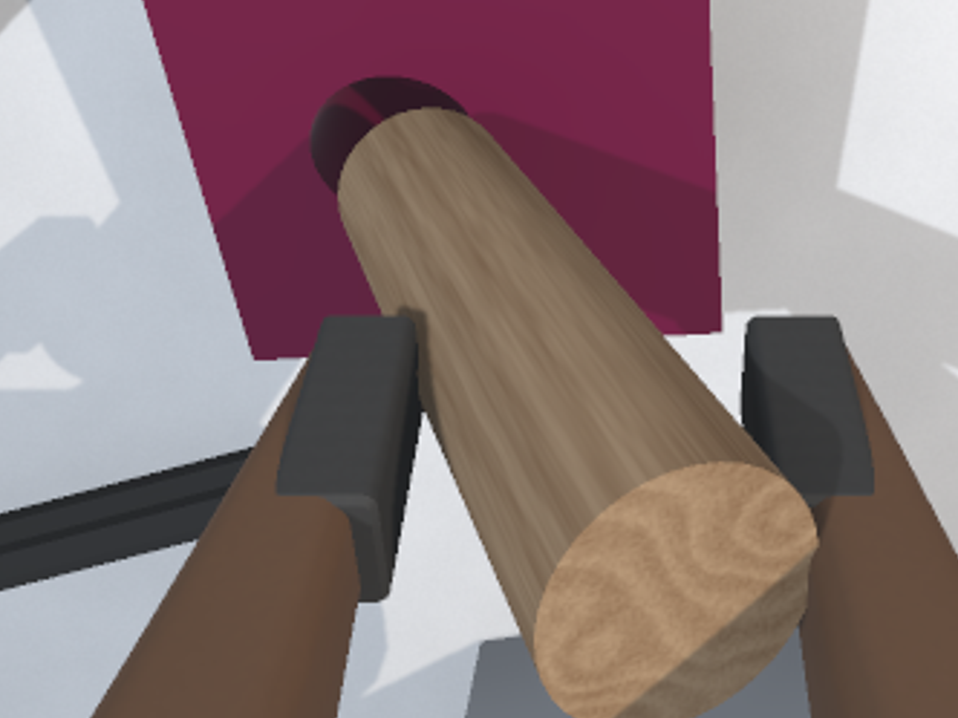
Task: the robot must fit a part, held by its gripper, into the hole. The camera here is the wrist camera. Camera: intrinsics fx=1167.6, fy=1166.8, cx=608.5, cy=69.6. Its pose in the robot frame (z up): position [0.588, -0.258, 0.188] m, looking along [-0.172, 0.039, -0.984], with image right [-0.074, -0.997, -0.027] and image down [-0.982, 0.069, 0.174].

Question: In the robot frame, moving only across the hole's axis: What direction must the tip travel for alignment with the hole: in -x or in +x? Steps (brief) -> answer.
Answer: Move right ≈ -4.4 mm, along [-0.34, -0.93, -0.12]
Move away from the camera ≈ 3.0 mm, along [-0.88, 0.36, -0.31]
x: -4.4 × -0.34 + 3.0 × -0.88 = -1.1 mm
=> -x
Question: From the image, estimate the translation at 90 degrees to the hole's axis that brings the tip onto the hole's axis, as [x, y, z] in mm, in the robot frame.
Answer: [-1.2, 5.2, -0.4]
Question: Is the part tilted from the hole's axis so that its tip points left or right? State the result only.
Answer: Left
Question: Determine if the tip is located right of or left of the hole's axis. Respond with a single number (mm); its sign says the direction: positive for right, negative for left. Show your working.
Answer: Tip at (423, 188), hole at (396, 150)
Gap along the axis ≈ 10.7 mm
Pushed straight in, it lands at (435, 139)
Its miss has a component of 35.3 px right
Scale that way ≈ 7.98 px/mm
Offset = 35.3 / 7.98 = 4.4 mm
=> 4.4
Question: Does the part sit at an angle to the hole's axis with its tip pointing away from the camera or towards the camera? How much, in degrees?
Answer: 18° away
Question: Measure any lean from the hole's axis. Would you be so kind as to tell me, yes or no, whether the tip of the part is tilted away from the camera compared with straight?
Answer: Yes
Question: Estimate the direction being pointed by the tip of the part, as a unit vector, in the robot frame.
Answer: [0.15, 0.39, -0.91]
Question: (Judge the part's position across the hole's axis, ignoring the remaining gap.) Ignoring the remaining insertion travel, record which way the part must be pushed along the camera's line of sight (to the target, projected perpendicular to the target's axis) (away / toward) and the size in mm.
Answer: Away, 3.0 mm
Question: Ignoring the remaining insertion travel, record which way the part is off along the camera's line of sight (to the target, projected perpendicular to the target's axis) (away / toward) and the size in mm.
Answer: Toward, 3.0 mm
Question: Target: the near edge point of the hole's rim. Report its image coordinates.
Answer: (414, 79)
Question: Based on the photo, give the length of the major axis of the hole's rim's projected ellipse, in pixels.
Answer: 174
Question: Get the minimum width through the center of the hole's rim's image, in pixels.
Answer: 141
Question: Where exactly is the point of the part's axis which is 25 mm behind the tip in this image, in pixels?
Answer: (482, 281)
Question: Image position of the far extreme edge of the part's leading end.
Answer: (411, 266)
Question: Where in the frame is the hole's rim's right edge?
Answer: (479, 170)
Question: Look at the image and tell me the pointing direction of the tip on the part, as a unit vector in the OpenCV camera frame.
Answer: [-0.37, -0.28, 0.88]
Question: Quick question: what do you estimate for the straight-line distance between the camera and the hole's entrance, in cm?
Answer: 15.1 cm
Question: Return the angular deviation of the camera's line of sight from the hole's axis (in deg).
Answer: 35
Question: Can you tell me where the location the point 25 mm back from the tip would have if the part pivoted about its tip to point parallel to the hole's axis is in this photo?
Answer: (389, 335)
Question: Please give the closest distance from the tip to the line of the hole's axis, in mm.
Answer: 5.4
